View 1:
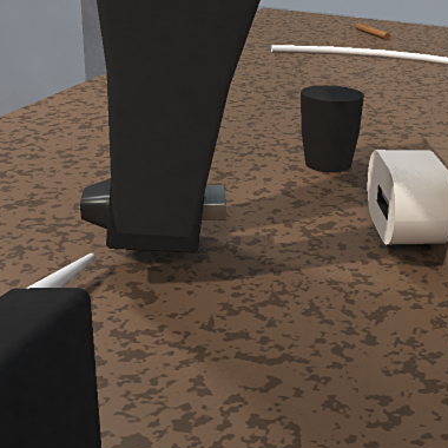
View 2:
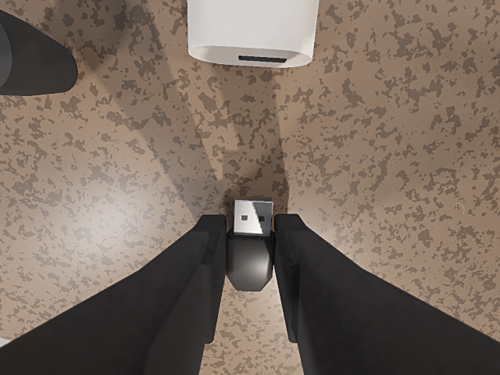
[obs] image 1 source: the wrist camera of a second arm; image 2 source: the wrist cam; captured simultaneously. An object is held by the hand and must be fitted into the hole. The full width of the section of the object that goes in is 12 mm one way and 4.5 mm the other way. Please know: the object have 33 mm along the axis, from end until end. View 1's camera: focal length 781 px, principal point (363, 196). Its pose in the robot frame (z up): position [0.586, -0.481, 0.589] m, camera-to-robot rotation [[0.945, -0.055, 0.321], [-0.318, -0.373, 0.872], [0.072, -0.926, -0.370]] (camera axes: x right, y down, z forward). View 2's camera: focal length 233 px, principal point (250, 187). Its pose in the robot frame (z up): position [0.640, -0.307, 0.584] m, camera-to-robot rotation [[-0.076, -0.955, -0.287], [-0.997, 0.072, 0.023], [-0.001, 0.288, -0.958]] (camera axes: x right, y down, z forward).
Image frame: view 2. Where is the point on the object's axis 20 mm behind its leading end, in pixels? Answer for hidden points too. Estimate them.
(250, 254)
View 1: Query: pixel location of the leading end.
(225, 202)
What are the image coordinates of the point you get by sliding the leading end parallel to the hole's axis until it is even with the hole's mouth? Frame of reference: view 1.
(382, 201)
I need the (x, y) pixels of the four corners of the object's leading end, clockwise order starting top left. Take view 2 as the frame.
(235, 195), (272, 197), (273, 202), (234, 200)
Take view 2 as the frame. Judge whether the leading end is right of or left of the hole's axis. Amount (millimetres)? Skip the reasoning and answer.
0.1 mm right
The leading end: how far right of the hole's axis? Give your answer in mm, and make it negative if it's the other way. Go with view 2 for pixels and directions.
+0.1
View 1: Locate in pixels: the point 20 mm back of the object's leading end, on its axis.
(140, 202)
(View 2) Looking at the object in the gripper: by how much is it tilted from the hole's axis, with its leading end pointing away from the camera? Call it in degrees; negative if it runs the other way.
0
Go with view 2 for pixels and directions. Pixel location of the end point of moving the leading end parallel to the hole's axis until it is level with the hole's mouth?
(262, 59)
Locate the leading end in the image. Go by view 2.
(253, 198)
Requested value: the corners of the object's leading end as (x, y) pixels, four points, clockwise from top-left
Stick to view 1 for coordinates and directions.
(224, 184), (226, 203), (226, 220), (224, 201)
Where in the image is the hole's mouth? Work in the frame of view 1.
(382, 202)
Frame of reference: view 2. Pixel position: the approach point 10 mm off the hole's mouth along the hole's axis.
(259, 99)
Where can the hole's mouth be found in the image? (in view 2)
(262, 59)
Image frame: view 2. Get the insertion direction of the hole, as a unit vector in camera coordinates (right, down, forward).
[0.05, -0.96, -0.29]
